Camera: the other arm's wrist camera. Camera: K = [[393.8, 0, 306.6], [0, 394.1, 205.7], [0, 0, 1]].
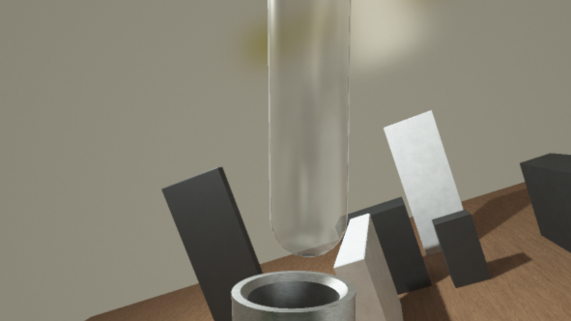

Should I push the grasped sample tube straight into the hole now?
No. Move the grasped sample tube 3.4 mm left and 1.6 mm closer to the camera. Then slide it straight in.
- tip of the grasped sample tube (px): (308, 255)
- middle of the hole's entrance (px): (293, 288)
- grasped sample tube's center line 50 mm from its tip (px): (309, 31)
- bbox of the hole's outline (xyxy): [247, 274, 339, 305]
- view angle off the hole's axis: 71 degrees
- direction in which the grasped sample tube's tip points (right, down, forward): [0.00, 0.99, 0.13]
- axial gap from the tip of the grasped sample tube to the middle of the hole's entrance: 7.5 mm
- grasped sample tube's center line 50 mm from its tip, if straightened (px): (307, 31)
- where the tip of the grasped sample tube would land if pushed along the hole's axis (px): (308, 286)
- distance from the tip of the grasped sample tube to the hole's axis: 3.8 mm
